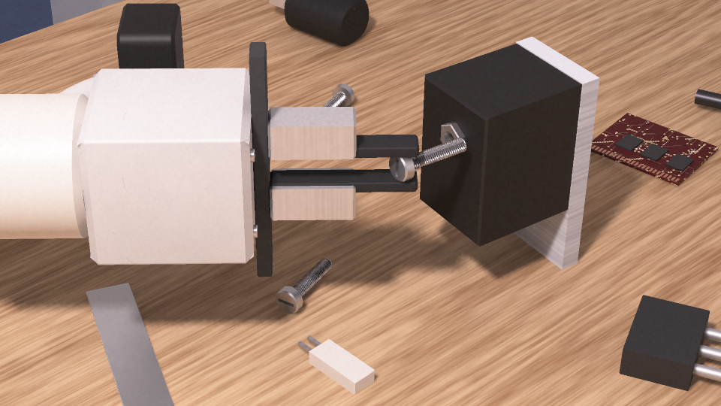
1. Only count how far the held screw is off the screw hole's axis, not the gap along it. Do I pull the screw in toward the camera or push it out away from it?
Push it out away from the camera, 12.3 mm.

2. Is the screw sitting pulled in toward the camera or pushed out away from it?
Pulled in toward the camera, 12.3 mm.

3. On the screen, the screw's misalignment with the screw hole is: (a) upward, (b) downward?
(b) downward

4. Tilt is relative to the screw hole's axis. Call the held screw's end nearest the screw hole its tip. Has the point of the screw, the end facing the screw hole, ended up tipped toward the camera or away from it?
Away from it
